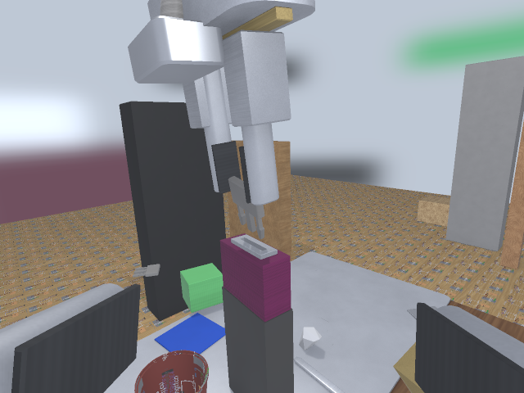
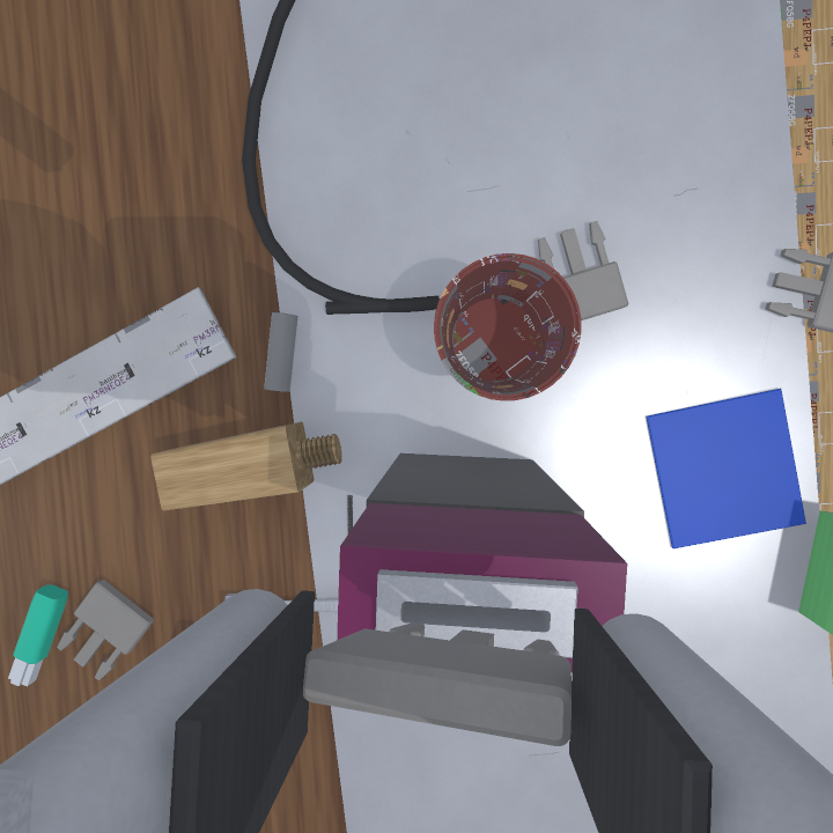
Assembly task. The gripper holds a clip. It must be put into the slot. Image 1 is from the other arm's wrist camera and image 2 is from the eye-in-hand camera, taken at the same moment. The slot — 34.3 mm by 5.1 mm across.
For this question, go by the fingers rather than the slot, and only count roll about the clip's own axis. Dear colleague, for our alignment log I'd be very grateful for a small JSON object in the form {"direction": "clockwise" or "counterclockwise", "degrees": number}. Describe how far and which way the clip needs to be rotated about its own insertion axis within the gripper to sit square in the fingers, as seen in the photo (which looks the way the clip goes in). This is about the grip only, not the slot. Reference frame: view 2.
{"direction": "counterclockwise", "degrees": 2}

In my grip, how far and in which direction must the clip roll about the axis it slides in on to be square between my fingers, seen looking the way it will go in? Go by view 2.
2° counterclockwise

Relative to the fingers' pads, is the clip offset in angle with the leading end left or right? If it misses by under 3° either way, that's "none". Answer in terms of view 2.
Right

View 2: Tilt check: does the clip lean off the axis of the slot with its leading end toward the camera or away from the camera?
Away

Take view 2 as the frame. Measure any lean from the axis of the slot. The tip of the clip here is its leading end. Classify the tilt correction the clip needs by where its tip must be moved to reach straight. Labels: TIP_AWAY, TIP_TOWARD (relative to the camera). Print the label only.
TIP_TOWARD
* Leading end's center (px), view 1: (252, 230)
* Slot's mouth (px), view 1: (252, 243)
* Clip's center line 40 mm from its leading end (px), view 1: (244, 189)
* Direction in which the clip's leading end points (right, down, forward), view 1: [0.13, 0.84, 0.53]
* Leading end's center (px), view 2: (478, 641)
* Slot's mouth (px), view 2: (475, 616)
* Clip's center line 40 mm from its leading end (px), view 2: (435, 687)
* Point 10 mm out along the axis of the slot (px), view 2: (476, 636)
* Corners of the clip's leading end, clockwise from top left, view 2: (410, 622), (552, 640), (551, 662), (408, 641)
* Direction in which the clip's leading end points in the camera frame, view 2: [0.25, 0.21, 0.94]
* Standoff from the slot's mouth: 12.1 mm
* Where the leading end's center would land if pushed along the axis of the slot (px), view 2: (475, 617)
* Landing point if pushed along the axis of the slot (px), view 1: (252, 243)
